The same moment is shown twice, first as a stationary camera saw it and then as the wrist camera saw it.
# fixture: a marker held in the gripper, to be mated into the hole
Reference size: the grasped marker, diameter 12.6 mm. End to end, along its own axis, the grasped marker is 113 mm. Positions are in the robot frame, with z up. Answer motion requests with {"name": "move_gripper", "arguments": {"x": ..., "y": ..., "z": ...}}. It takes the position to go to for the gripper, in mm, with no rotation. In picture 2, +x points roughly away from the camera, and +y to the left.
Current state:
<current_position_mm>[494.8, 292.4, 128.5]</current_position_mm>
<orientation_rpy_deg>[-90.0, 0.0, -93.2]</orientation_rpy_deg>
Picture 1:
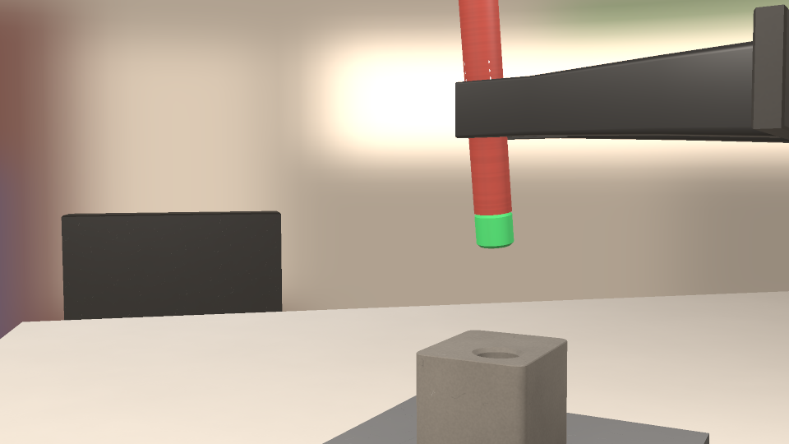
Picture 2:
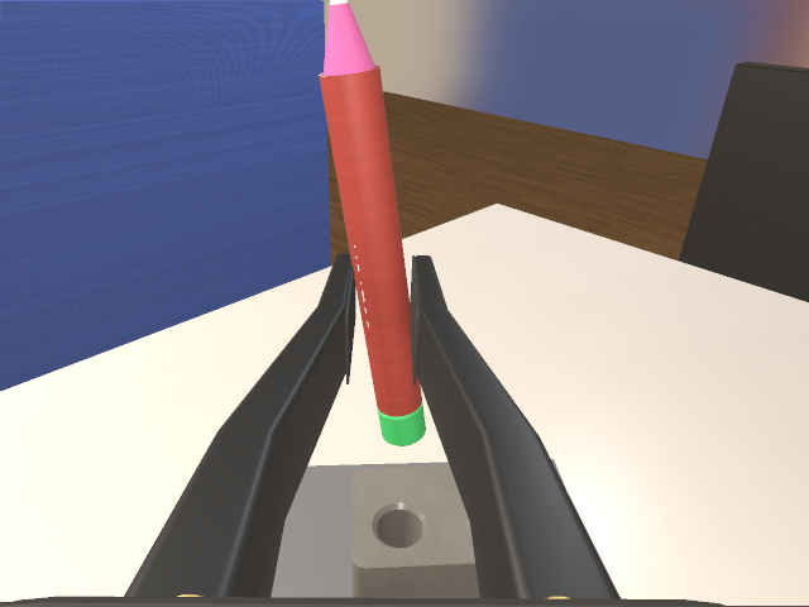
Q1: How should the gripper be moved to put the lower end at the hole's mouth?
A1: {"name": "move_gripper", "arguments": {"x": 493.7, "y": 292.4, "z": 92.1}}
